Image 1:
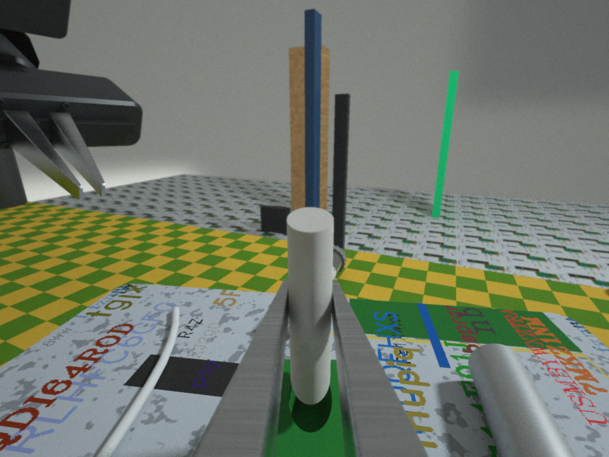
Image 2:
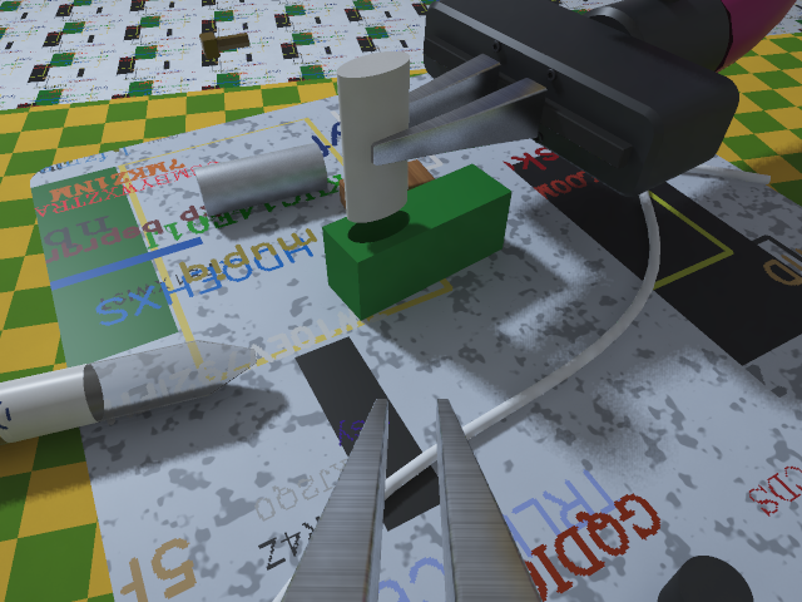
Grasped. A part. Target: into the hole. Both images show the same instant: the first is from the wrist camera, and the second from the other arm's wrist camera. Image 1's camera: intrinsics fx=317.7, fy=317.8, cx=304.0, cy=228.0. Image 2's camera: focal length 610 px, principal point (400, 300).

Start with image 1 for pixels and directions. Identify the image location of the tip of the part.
(310, 373)

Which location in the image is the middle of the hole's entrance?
(310, 396)

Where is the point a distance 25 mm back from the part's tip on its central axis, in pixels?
(310, 318)

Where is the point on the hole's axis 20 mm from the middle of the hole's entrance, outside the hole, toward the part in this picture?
(310, 355)

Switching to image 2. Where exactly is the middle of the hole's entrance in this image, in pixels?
(379, 226)

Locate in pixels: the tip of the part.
(377, 207)

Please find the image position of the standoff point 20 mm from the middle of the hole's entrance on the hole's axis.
(378, 188)

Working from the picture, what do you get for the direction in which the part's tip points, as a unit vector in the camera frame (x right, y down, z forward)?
[-0.01, 0.70, 0.72]

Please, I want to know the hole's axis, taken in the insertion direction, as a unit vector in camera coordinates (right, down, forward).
[-0.01, 0.70, 0.72]

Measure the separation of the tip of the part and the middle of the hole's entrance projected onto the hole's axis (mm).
10.8

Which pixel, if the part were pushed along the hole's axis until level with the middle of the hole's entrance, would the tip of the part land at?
(378, 226)

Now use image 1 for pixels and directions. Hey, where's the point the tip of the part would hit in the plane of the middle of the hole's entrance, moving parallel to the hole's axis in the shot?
(310, 394)

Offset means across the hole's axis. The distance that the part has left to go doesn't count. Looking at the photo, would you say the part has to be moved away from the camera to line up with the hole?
No

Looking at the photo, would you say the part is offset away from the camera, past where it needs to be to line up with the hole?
Yes

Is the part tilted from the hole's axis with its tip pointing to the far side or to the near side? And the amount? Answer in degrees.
0°

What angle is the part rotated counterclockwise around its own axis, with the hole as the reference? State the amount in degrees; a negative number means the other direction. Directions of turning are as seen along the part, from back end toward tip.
0
